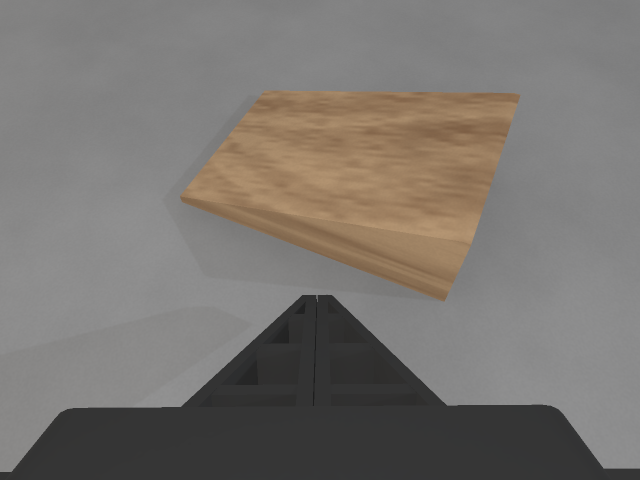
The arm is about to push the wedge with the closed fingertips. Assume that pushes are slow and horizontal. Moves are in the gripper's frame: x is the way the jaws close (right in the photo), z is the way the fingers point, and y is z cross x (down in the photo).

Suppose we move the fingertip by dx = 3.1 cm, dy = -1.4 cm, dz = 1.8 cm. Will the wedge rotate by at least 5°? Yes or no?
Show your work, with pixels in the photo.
The push goes from (317, 306) to (425, 234).
In the photo, it goes mostly right.
The center of mass is at (376, 173). Projected to the push's height, it's at (377, 169).
The push's line passes below the center of mass.
Pushing right, below the center of mass, turns it counterclockwise.
Answer: Yes
